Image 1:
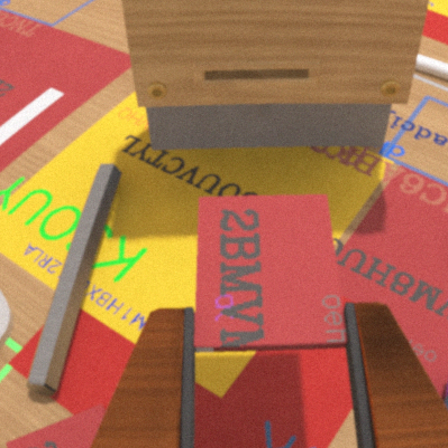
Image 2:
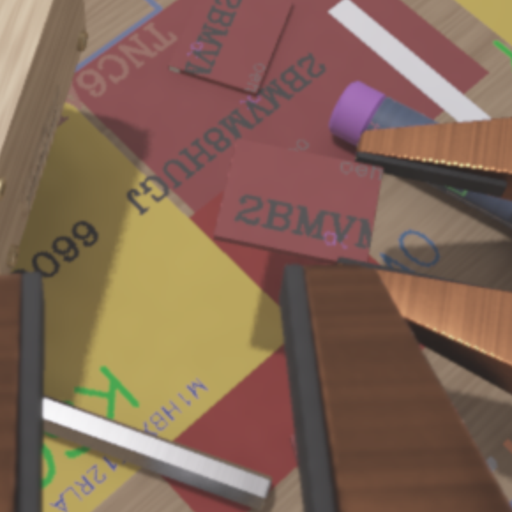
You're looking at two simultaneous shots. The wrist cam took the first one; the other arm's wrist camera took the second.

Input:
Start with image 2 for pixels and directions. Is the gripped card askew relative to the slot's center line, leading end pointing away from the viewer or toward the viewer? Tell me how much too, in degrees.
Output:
0 degrees
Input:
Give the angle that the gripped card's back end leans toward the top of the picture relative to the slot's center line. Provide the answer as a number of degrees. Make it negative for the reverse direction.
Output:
0
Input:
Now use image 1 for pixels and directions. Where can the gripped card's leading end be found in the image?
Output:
(263, 198)
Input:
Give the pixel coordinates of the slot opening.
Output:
(256, 75)
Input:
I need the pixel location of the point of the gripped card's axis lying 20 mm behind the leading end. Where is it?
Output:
(267, 285)
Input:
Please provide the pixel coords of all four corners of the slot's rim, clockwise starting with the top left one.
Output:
(203, 72), (309, 70), (309, 80), (204, 81)
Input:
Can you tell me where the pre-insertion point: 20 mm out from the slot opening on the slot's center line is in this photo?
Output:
(259, 131)
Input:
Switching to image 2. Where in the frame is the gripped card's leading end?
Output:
(224, 188)
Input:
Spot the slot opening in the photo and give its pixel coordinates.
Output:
(44, 151)
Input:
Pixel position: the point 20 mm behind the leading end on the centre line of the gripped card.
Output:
(318, 207)
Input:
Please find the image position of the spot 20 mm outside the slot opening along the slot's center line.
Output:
(135, 169)
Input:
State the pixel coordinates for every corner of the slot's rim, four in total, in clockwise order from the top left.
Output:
(59, 100), (60, 107), (29, 203), (28, 197)
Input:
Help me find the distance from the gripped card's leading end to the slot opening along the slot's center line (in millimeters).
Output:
39.5
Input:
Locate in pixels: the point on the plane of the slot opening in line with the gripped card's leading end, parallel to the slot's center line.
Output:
(44, 151)
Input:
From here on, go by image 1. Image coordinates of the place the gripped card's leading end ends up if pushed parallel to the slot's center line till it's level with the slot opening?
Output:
(256, 75)
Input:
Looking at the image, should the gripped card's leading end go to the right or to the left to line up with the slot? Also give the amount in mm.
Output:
0.0 mm
